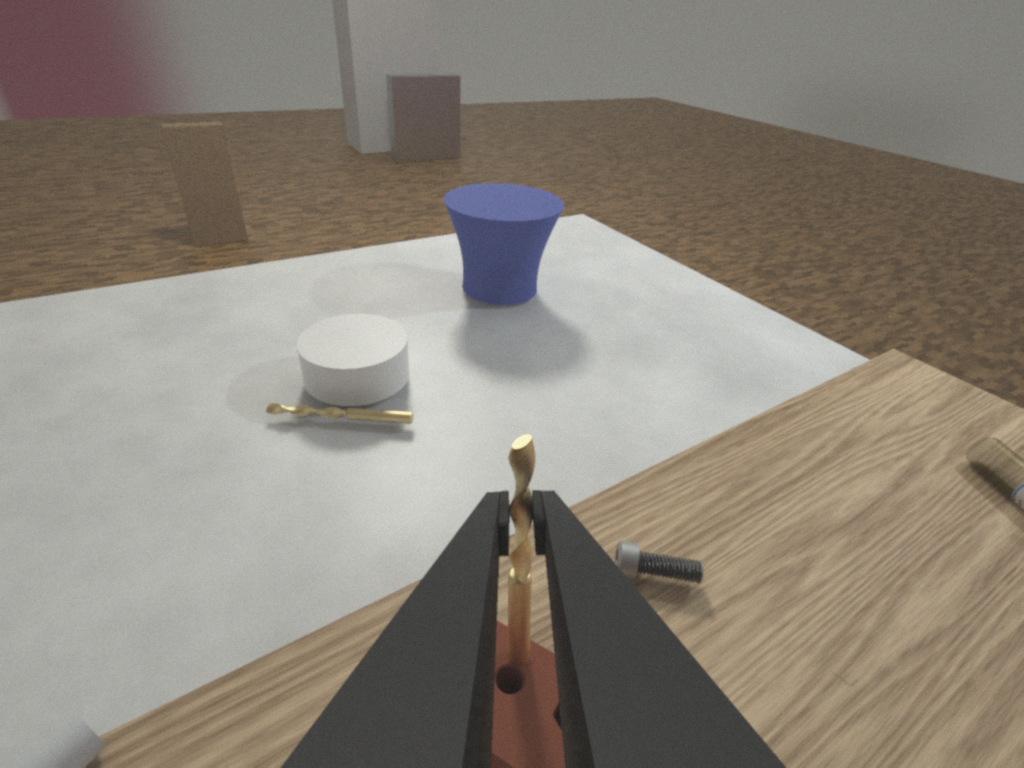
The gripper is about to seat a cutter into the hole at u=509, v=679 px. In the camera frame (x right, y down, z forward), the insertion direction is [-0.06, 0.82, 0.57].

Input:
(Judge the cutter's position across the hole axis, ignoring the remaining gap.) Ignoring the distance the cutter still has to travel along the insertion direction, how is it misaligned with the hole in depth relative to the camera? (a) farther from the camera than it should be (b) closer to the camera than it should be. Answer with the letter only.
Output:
a

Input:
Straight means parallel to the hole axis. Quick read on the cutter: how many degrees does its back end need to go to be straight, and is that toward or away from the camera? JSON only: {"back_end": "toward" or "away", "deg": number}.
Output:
{"back_end": "toward", "deg": 5.0}

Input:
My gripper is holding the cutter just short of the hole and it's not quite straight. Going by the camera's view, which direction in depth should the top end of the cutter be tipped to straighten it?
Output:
Toward the camera

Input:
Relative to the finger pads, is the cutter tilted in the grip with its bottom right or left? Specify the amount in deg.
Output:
left, 1.8 degrees

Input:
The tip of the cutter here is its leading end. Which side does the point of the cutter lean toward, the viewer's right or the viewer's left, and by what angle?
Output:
The viewer's right, 3.7°

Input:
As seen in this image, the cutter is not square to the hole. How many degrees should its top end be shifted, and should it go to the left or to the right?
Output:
3.7 degrees, to the right

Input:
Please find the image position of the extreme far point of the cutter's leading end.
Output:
[519, 648]

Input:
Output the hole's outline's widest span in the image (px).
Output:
28 px

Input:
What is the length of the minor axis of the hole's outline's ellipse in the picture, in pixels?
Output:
27 px

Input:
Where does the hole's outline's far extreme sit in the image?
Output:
[511, 665]

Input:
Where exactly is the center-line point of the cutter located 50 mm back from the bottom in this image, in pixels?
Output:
[521, 508]

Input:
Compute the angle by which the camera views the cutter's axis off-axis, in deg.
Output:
33.9 degrees

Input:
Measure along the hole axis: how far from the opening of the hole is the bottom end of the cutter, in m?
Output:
0.0004 m

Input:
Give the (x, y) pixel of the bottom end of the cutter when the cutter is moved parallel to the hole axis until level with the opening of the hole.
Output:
[518, 656]
